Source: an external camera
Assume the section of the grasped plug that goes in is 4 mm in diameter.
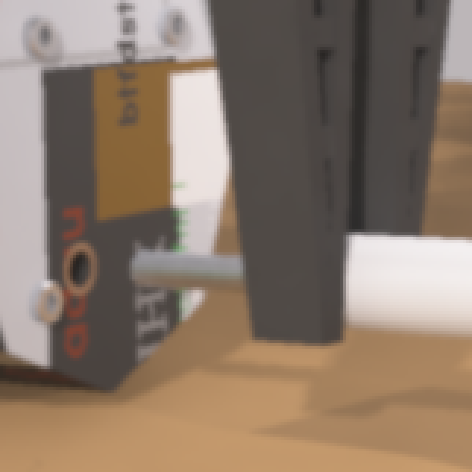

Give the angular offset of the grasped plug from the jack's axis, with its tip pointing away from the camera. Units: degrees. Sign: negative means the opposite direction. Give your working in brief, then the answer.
Tip at [137, 268]
30 mm back along its center line: [368, 283]
If it were straight, that would be at [368, 283]
The difference has a component of 0.0 px farther from the camera
At about 4.52 px/mm, that's 0.0 / 4.52 = 0.0 mm
Its rear end leans asin(0.0 / 30) = 0° that way
Final answer: 0
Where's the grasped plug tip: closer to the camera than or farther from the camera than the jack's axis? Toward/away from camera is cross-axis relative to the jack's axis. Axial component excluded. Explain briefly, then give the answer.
Tip at [137, 268], jack at [80, 269]
Gap along the axis ≈ 9.3 mm
Pushed straight in, it lands at [71, 263]
Its miss has a component of 9.6 px closer to the camera
Scale that way ≈ 5.1 px/mm
Offset = 9.6 / 5.1 = 1.9 mm
Final answer: Closer
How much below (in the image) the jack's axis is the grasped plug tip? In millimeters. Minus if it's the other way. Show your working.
Tip at [137, 268], jack at [80, 269]
Gap along the axis ≈ 9.3 mm
Pushed straight in, it lands at [71, 263]
Its miss has a component of 4.8 px up in the image
Scale that way ≈ 8.67 px/mm
Offset = 4.8 / 8.67 = 0.6 mm
Final answer: -0.6
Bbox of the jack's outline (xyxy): [68, 250, 91, 288]
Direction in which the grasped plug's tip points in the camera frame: [-0.87, -0.02, 0.48]
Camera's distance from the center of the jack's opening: 29.0 cm
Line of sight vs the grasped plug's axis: 56°
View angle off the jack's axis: 54°
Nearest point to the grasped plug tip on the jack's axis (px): [146, 273]
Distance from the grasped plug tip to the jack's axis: 2.0 mm
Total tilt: 0°
